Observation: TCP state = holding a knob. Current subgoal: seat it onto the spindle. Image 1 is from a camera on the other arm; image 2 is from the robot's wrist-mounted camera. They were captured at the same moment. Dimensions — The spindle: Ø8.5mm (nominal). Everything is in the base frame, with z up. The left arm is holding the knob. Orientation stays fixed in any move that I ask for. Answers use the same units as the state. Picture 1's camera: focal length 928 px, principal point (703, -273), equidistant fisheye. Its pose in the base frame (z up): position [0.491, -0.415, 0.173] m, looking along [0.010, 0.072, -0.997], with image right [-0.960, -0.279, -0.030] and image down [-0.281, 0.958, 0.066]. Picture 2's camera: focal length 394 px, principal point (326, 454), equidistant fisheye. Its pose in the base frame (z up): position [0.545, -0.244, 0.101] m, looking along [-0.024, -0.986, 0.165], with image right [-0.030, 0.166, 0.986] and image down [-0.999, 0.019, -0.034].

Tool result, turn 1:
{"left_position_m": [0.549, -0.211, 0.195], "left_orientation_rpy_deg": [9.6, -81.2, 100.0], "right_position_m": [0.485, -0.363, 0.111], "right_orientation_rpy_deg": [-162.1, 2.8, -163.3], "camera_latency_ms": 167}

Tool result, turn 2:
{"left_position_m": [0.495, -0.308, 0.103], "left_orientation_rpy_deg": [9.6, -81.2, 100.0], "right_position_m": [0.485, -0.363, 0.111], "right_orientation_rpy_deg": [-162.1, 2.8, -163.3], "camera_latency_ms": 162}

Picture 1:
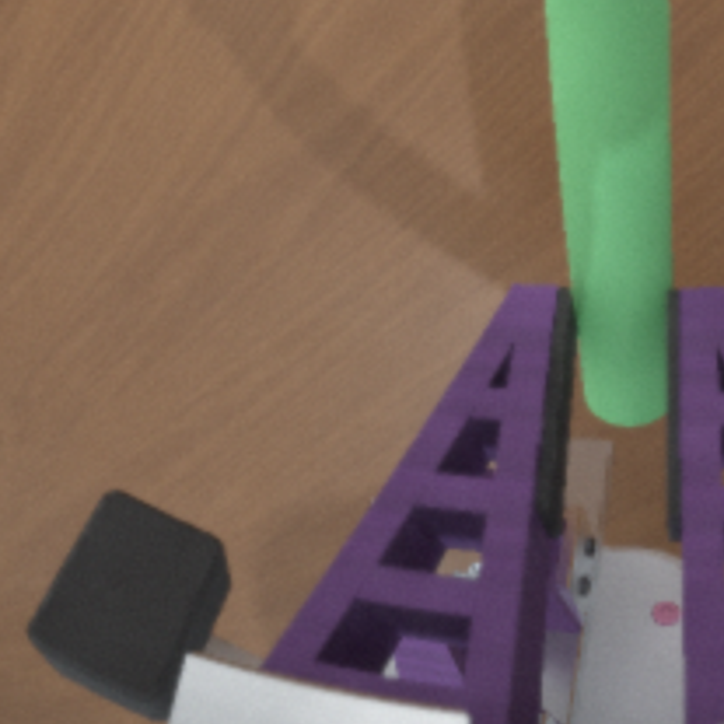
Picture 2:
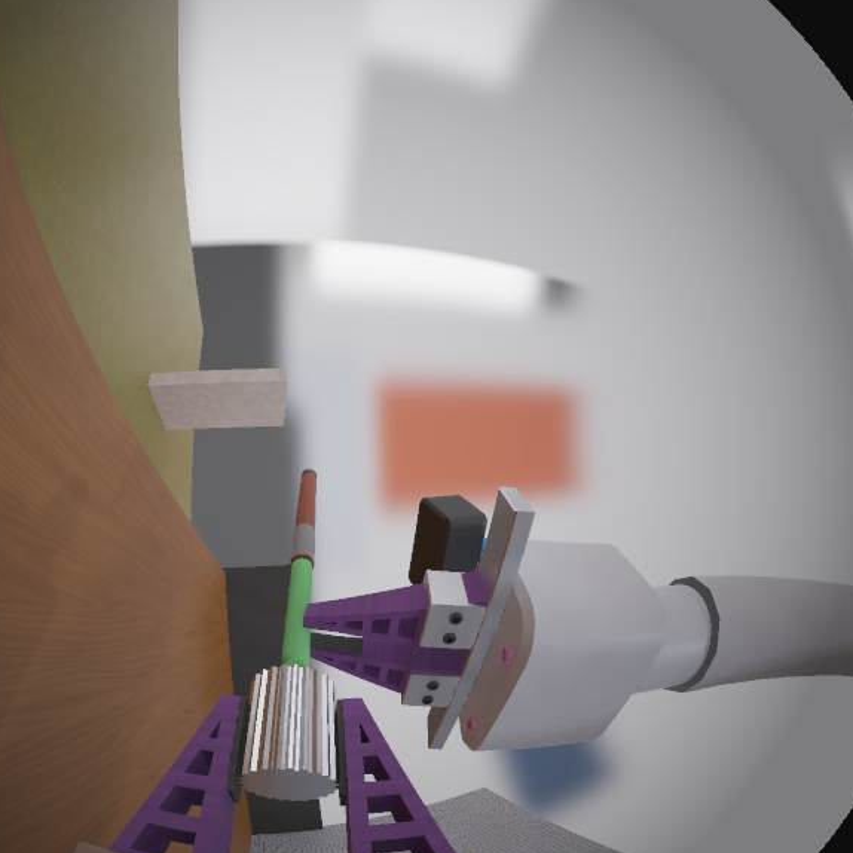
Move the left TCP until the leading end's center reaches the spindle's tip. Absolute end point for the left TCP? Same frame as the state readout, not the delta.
[0.479, -0.343, 0.106]
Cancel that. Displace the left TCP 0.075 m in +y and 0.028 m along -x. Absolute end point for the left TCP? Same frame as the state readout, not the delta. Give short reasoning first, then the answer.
Now at [0.495, -0.308, 0.103]
Move by [-0.028, 0.075, 0.000]
x: 0.495 - 0.028 = 0.467
y: -0.308 + 0.075 = -0.233
z: 0.103 + 0.000 = 0.103
Answer: [0.467, -0.233, 0.103]
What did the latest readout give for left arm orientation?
[9.6, -81.2, 100.0]
